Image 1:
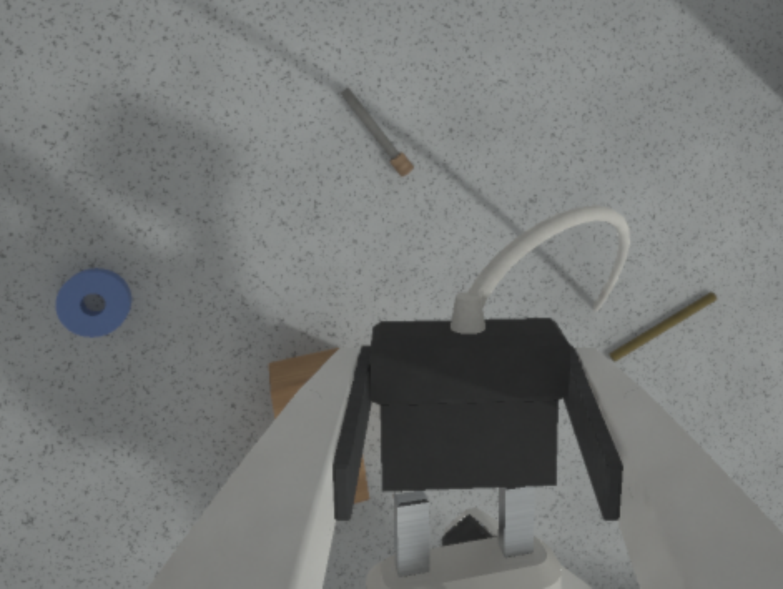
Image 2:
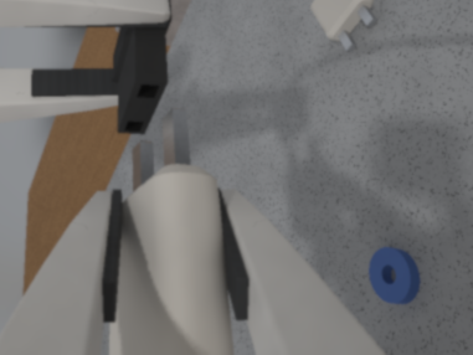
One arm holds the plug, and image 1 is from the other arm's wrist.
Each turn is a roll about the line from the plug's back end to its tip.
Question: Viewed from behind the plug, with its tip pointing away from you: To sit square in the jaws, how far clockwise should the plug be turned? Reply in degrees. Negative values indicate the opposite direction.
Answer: -22
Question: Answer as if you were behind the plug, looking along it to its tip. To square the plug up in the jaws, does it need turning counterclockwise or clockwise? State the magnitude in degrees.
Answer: Counterclockwise, 22°
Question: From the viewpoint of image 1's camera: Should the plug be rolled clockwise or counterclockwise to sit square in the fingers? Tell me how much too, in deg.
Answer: Clockwise, 22°
